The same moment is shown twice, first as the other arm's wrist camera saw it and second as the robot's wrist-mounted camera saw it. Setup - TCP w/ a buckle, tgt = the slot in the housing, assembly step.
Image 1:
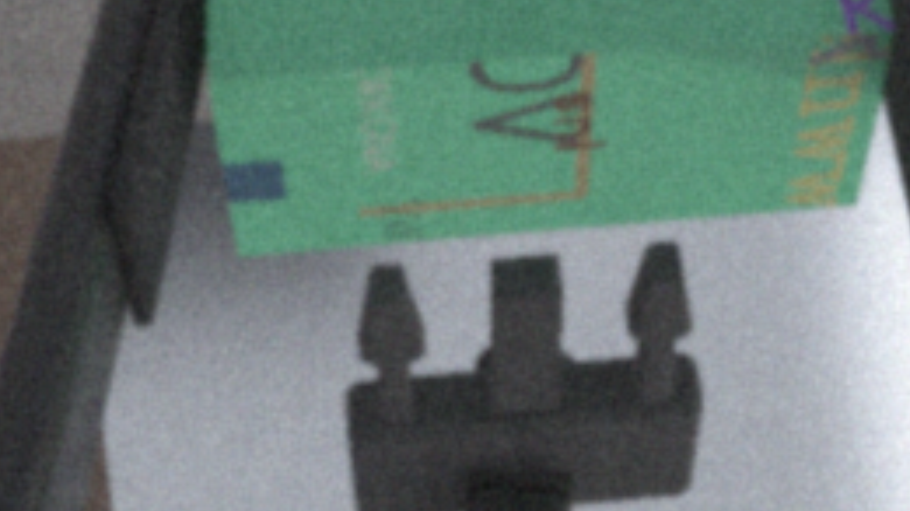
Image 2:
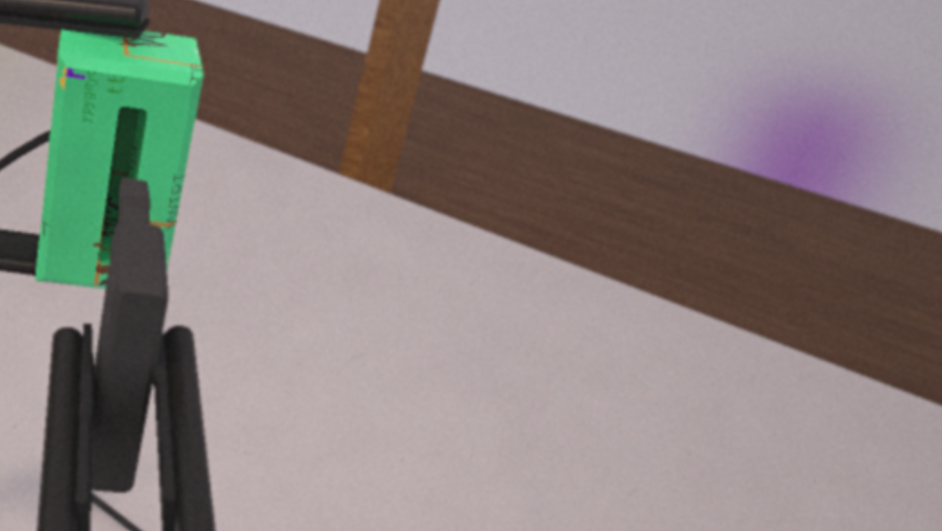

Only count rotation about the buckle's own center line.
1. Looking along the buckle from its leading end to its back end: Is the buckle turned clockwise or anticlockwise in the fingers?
anticlockwise
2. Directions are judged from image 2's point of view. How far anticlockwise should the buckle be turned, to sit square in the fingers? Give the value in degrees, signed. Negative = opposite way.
+9
